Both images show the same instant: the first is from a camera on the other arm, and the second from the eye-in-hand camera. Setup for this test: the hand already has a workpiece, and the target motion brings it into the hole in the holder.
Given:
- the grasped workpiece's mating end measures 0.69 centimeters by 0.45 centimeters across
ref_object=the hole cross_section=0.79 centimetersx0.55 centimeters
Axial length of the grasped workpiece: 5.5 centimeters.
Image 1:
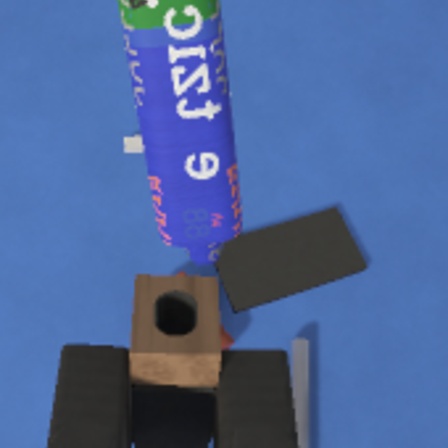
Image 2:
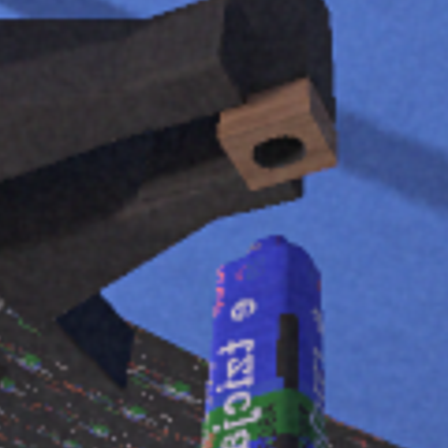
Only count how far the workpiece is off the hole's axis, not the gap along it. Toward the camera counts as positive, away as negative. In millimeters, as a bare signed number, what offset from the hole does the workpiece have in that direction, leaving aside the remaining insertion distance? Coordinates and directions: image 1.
2.3

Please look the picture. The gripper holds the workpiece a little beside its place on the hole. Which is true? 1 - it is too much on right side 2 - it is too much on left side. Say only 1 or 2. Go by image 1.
1

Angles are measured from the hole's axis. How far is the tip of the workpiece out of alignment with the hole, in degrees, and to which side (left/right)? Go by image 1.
9.0 degrees, right

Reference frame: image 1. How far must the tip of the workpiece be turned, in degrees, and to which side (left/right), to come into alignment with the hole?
9.0 degrees, left

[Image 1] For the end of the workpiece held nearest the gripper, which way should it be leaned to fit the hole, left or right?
right

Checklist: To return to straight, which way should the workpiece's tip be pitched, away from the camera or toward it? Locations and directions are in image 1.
The tip should be pitched 3.1° away from the camera.

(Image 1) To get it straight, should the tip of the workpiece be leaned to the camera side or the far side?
Lean it 3.1° to the far side.
